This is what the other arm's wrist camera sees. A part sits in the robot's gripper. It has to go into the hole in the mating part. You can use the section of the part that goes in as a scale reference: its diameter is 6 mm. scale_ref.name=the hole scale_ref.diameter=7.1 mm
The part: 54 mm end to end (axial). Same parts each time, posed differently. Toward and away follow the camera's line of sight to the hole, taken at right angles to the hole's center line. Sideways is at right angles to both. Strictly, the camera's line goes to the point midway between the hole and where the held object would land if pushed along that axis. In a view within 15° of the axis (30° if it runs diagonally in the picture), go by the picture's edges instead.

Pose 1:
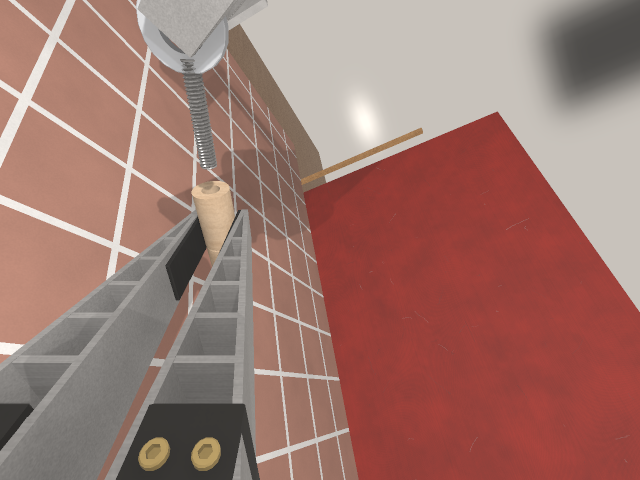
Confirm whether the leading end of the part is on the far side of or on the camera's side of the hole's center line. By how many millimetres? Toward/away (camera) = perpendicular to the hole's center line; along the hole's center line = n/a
3.8 mm to the camera's side
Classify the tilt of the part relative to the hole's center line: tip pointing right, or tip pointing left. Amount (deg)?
2° left

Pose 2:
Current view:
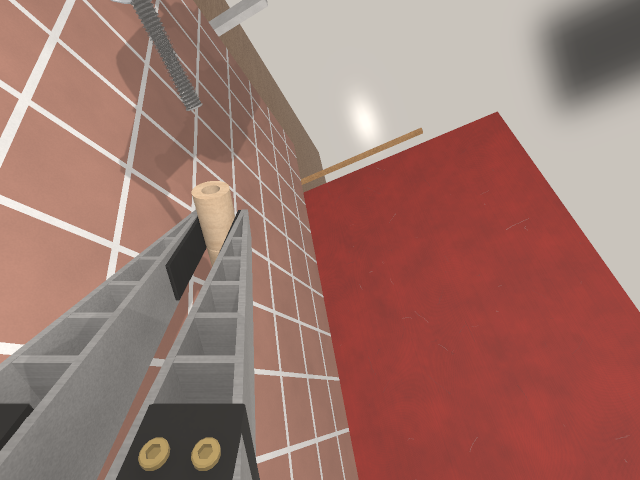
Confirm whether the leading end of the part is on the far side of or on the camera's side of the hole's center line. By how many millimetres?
1.9 mm to the far side
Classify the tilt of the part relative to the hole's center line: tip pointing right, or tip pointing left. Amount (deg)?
15° right

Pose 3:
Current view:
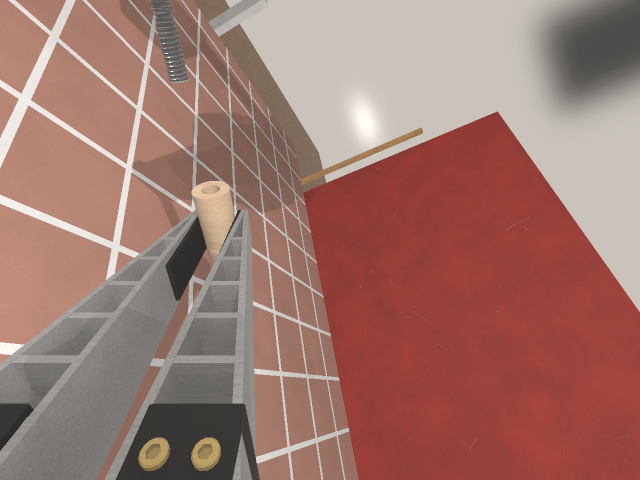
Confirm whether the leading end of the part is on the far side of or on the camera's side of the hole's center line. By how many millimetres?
4.1 mm to the camera's side
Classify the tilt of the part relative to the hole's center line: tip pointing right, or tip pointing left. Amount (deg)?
0°

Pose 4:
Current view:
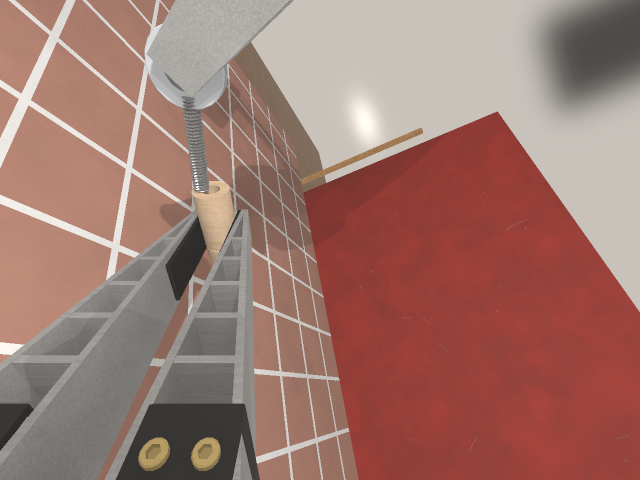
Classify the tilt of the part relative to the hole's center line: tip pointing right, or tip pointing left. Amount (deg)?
6° left
